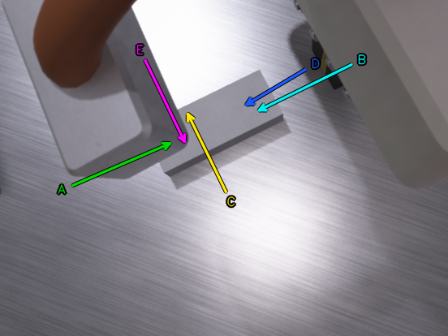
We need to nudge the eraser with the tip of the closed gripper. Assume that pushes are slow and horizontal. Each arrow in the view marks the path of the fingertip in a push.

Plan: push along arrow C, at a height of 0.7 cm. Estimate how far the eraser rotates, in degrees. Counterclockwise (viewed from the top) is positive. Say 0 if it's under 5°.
-51
